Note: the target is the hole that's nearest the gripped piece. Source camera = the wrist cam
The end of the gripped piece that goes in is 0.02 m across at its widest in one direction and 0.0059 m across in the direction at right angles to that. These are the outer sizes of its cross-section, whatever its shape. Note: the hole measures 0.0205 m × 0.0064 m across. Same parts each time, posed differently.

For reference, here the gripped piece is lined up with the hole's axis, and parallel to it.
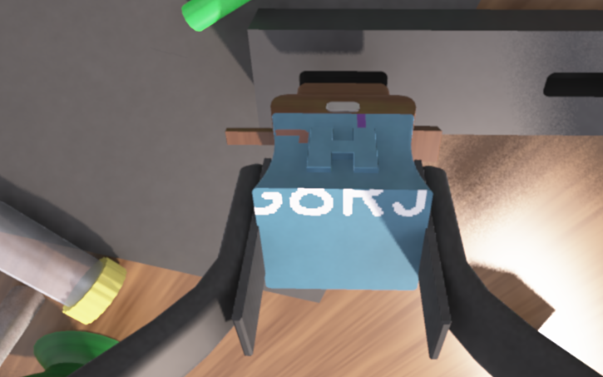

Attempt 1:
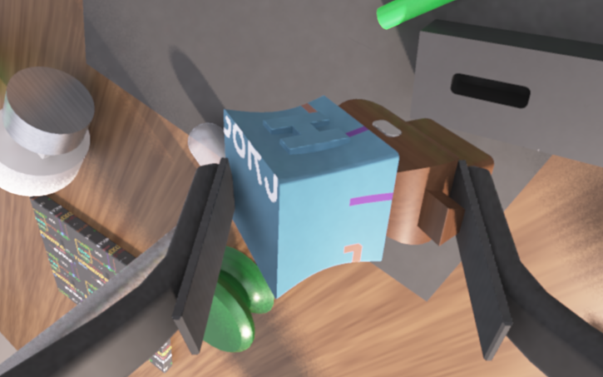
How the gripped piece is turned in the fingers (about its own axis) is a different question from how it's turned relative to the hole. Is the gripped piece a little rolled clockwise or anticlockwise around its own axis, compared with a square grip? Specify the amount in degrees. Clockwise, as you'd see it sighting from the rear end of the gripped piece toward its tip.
9° clockwise

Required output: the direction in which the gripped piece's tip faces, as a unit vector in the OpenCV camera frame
[0.87, -0.16, 0.47]

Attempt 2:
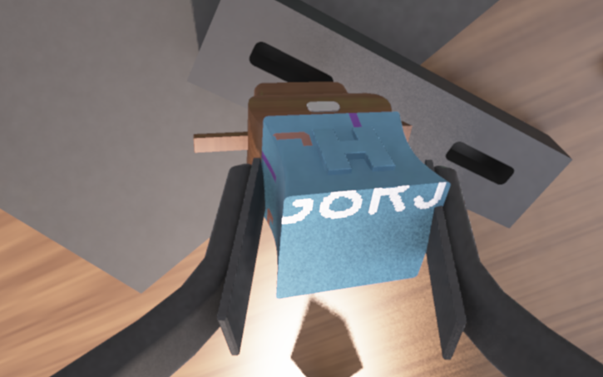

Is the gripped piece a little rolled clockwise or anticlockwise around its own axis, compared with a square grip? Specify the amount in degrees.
8° clockwise

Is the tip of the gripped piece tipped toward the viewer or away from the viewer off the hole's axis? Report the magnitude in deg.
6° toward

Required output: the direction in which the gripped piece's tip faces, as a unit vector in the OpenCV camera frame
[-0.27, -0.57, 0.78]

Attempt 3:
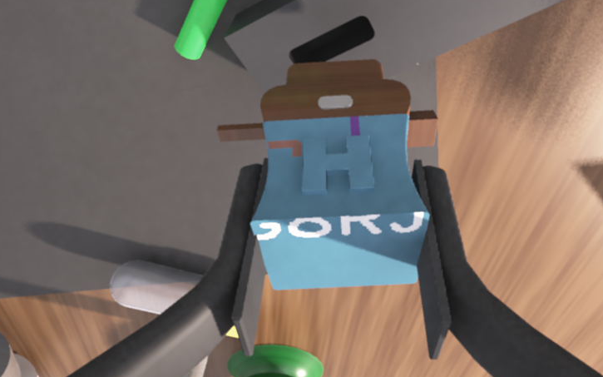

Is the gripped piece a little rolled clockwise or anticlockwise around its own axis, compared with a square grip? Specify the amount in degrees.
3° anticlockwise

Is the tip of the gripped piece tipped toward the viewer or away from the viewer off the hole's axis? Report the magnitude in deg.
9° toward

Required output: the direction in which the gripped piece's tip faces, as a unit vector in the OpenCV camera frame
[-0.02, -0.72, 0.70]

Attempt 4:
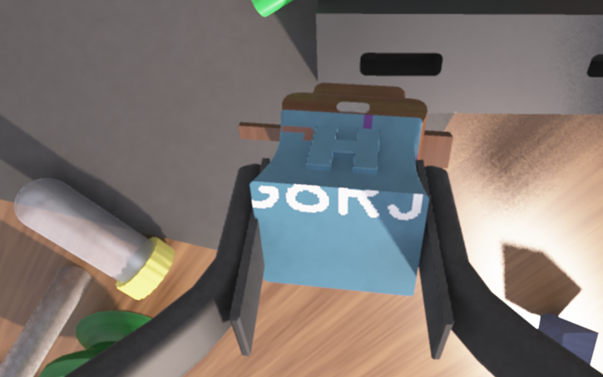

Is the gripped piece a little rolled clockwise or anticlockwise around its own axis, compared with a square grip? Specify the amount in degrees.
0°

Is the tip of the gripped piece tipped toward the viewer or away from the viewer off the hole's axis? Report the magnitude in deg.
1° away

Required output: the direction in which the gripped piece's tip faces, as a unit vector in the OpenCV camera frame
[0.12, -0.55, 0.82]
